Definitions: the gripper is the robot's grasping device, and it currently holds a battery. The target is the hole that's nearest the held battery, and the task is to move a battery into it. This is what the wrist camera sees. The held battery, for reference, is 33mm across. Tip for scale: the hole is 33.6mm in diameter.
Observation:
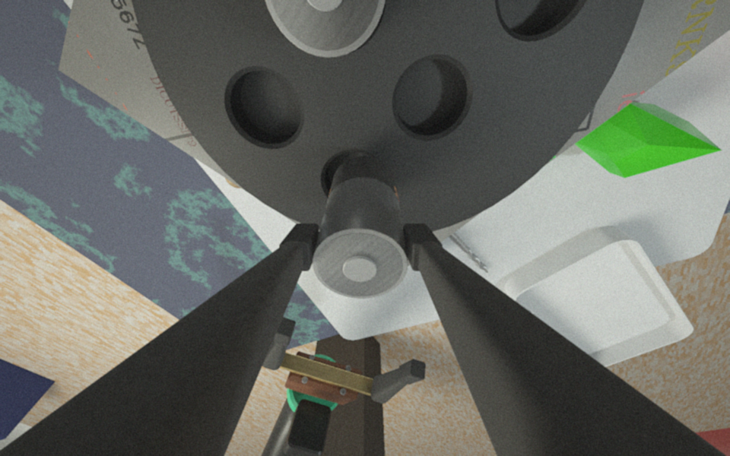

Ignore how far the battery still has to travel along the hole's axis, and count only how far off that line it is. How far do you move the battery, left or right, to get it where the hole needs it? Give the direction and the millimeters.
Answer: 5.6 mm left
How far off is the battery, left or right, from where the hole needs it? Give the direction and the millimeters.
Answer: 5.6 mm right
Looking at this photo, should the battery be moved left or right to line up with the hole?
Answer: It should be moved left.
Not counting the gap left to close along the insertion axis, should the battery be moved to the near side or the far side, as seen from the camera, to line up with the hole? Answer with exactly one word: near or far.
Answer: far
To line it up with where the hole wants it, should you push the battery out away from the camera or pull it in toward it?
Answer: Push out
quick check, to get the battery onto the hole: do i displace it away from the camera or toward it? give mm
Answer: away from the camera, 3.3 mm
